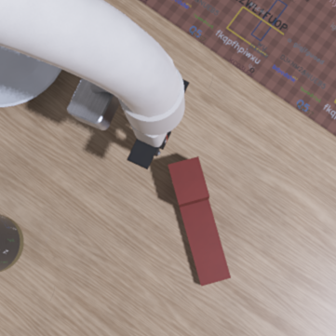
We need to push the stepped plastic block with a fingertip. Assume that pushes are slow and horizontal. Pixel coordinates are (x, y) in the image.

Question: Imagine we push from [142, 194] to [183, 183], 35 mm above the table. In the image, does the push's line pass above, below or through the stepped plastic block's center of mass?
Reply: Above it

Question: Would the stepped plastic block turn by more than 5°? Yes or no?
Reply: Yes
